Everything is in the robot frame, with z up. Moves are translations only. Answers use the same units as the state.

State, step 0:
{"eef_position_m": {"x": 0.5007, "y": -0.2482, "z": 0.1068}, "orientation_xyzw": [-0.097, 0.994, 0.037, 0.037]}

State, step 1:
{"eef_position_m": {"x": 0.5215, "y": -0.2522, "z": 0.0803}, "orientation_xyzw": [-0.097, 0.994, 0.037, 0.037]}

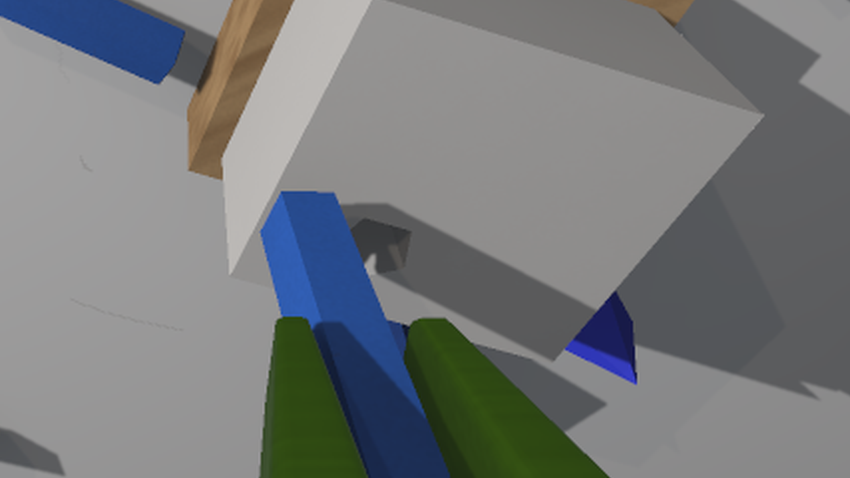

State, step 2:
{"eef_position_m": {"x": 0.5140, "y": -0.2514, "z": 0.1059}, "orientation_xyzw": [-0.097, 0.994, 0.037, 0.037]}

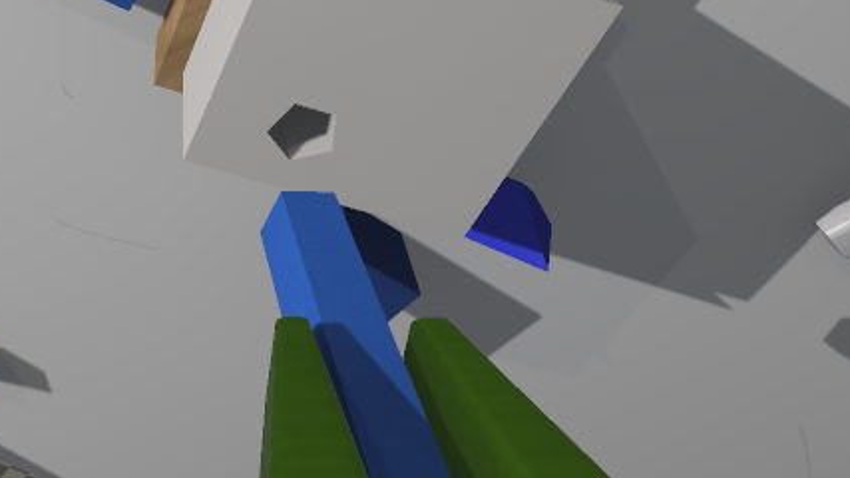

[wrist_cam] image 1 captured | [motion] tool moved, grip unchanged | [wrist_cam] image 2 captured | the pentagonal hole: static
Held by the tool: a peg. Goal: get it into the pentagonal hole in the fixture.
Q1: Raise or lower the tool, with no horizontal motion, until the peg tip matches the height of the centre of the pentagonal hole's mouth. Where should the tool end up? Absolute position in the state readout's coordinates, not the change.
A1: {"x": 0.5140, "y": -0.2514, "z": 0.0754}

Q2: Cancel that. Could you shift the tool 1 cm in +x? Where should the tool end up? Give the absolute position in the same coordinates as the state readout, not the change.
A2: {"x": 0.5240, "y": -0.2514, "z": 0.1059}
